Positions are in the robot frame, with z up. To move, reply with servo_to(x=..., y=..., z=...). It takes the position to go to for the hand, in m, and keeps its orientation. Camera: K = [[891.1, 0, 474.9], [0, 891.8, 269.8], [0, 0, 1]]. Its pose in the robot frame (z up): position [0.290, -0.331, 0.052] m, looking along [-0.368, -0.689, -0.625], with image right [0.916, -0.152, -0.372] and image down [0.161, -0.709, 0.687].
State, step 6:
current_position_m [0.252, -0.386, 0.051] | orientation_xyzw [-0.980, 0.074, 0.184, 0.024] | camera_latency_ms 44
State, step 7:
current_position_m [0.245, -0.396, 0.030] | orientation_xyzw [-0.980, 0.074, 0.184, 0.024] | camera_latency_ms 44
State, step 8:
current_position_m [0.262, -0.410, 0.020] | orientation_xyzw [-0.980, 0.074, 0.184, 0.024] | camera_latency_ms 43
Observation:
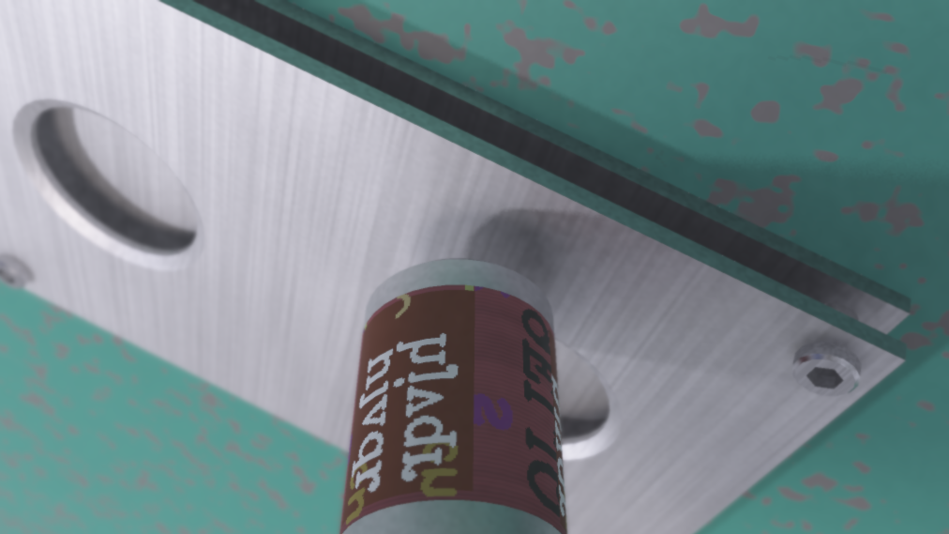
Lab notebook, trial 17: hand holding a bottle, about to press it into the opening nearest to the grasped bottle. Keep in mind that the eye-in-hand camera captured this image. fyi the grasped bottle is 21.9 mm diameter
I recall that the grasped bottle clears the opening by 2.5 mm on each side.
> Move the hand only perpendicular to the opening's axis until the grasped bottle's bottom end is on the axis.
servo_to(x=0.264, y=-0.432, z=0.020)

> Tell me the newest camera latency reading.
43 ms

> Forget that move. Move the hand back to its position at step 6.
servo_to(x=0.252, y=-0.386, z=0.051)
